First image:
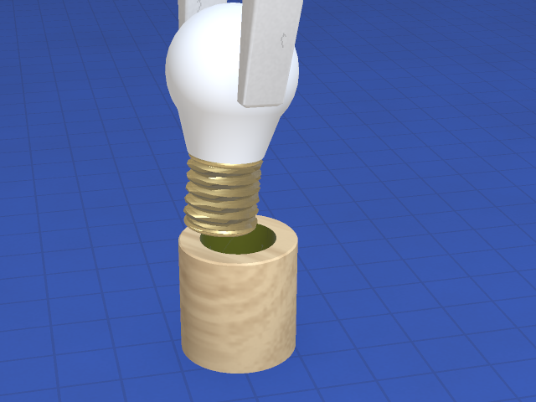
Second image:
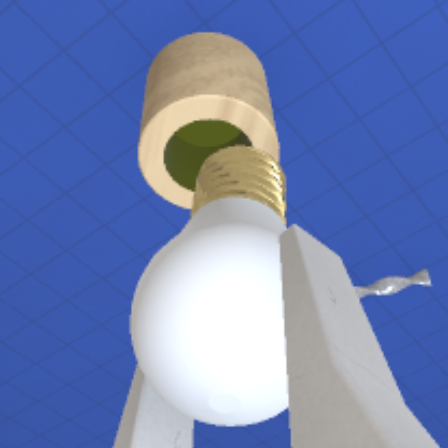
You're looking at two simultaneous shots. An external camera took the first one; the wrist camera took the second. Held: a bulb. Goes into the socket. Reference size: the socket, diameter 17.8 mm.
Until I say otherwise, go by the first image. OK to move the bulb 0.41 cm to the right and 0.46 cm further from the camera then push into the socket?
Not yet. Swing the bulb's back end 4.9 degrees to the left and 4.2 degrees nearer to the camera, pivoting on its leading end. Then make that move, and push it straight in.
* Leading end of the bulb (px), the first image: (219, 224)
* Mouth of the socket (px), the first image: (238, 237)
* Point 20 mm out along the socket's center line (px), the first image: (237, 156)
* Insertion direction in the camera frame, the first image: [-0.01, 0.92, 0.39]
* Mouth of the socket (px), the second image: (209, 157)
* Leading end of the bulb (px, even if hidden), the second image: (241, 181)
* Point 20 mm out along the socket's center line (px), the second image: (211, 225)
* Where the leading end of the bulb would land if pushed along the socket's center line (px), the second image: (239, 164)
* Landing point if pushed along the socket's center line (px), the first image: (220, 246)

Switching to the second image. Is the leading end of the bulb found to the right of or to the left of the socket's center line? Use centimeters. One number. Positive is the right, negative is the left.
0.58

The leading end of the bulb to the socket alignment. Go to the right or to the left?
Left
